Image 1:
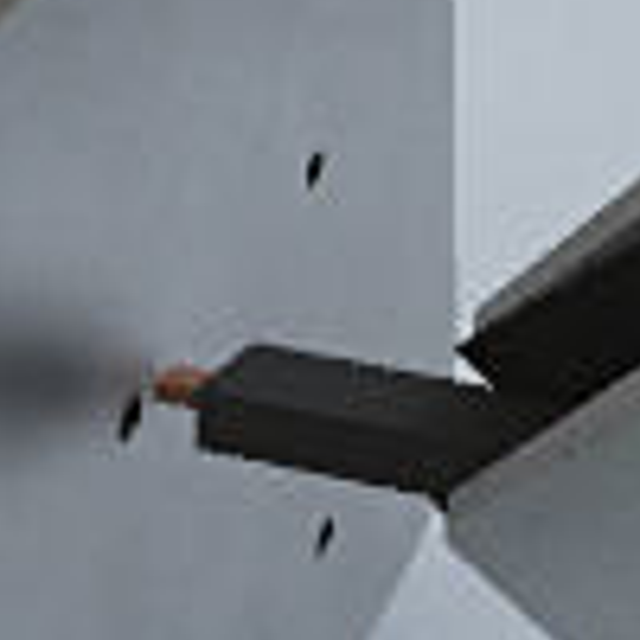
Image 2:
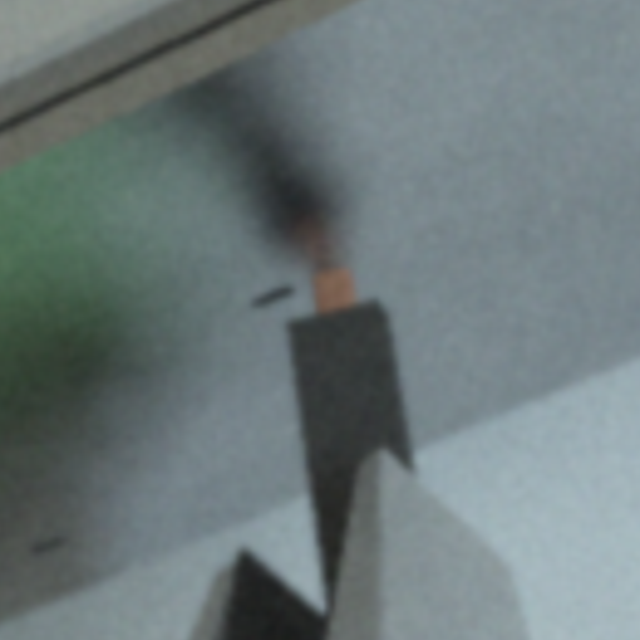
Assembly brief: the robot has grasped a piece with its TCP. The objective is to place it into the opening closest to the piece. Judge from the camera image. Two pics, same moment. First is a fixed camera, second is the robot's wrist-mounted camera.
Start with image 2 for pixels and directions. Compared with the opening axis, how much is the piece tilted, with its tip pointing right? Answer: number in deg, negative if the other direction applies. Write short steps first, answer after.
Tip at [331, 275]
10 mm back along its center line: [344, 363]
If it were straight, that would be at [358, 358]
The difference has a component of 14.5 px left
At about 9.99 px/mm, that's 14.5 / 9.99 = 1.5 mm
Its back end leans asin(1.5 / 10) = 9° that way, so its tip points right
Answer: +9

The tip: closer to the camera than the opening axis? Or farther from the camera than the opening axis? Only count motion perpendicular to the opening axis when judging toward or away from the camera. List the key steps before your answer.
Image 2: tip at [331, 275], opening at [272, 296]
Image 1: tip at [165, 382], opening at [129, 419]
Let g be the gap along the axis, d the offset away from image 2's camera, and s the offset to the right in image 2
s ≈ 6.5 mm
In image 2 it looks -0.3 mm out along the axis: 0.88 g + 0.48 d - 0.01 s = -0.3
In image 1 it looks -3.0 mm across the axis (down is positive): 0.97 d - 0.25 s = -3.0
Solving: g = 0.5 mm, d = -1.4 mm
Answer: closer

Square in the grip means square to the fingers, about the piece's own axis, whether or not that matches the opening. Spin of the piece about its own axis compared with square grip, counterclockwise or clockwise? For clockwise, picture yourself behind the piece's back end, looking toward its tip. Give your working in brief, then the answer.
Across its tip, its midline runs from [311, 280] to [351, 270]
Square in the fingers, that would run from [315, 283] to [348, 268]
So it's rolled about 20° clockwise
Answer: clockwise

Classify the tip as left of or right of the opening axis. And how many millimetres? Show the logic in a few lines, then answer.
Tip at [331, 275], opening at [272, 296]
Gap along the axis ≈ 0.5 mm
Pushed straight in, it lands at [330, 272]
Its miss has a component of 62.6 px right
Scale that way ≈ 9.71 px/mm
Offset = 62.6 / 9.71 = 6.4 mm
Answer: right, 6.4 mm

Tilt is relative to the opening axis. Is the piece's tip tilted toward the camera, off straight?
Yes.

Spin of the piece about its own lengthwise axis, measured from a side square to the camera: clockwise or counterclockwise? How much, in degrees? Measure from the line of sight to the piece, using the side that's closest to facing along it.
Can't tell exactly from this view: somewhere between 25° clockwise and 29° counterclockwise. A closer look or another angle would help.
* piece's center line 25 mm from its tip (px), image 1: [478, 444]
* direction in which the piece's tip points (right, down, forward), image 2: [-0.14, -0.91, 0.40]
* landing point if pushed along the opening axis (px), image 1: [159, 382]

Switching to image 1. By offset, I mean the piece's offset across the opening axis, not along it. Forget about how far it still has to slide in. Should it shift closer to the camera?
Yes

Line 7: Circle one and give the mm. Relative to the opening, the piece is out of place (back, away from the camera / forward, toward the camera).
Back, away from the camera, 5.9 mm

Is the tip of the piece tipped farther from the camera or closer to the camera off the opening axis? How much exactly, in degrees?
farther, 8°
